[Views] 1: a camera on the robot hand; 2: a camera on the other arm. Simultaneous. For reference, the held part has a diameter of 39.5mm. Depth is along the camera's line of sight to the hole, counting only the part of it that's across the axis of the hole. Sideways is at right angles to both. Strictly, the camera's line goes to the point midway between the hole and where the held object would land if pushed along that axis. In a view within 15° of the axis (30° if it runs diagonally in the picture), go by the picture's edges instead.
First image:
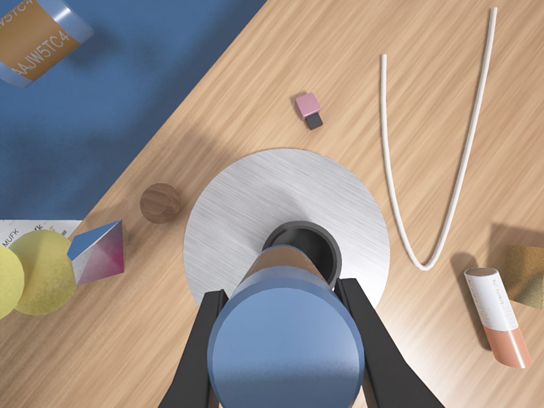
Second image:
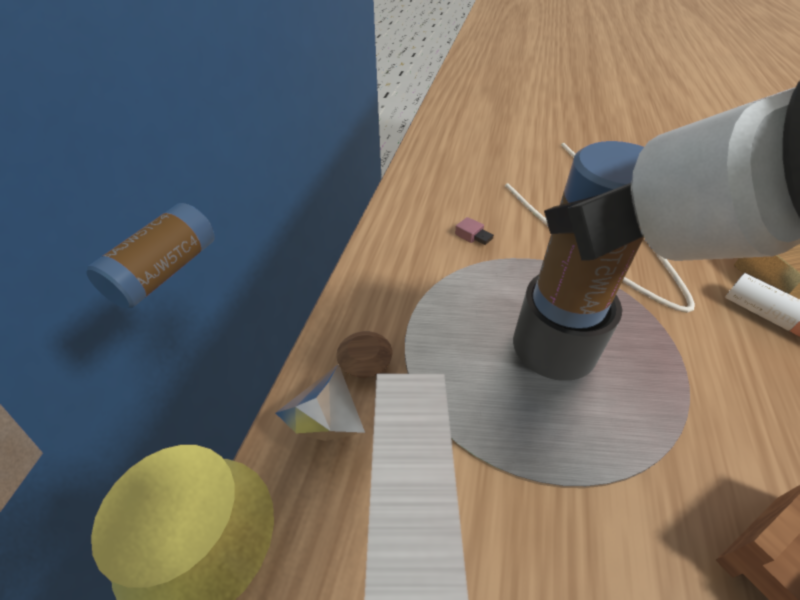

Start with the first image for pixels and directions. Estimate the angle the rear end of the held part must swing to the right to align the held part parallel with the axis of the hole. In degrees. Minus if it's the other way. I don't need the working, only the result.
0

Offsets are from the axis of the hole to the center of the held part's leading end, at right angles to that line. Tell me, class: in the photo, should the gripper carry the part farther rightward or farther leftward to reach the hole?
It should carry it farther rightward.

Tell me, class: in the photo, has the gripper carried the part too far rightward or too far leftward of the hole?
It has carried it too far leftward.

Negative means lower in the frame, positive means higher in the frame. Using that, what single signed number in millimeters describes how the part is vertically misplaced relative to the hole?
-7 mm

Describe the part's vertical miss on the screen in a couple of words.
Too far down

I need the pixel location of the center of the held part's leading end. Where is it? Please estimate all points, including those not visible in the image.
(282, 275)

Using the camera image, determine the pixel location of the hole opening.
(301, 261)

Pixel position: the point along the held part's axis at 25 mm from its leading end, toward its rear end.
(282, 287)

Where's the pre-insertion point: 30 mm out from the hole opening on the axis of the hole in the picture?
(306, 271)

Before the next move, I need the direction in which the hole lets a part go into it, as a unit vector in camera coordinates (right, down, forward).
[0.03, 0.08, 1.00]

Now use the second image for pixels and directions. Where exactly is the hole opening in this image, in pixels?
(573, 300)

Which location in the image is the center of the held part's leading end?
(568, 302)

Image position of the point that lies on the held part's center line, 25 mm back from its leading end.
(581, 270)

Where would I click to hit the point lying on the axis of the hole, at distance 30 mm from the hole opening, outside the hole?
(588, 262)

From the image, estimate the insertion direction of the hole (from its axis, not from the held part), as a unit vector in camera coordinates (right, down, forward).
[0.01, 0.69, 0.73]

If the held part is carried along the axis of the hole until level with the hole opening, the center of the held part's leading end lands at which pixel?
(563, 315)

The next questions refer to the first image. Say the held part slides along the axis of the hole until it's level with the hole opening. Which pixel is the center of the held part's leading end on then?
(282, 272)

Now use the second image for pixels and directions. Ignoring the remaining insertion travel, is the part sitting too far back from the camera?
No.

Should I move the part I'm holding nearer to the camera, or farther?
I should move it farther.
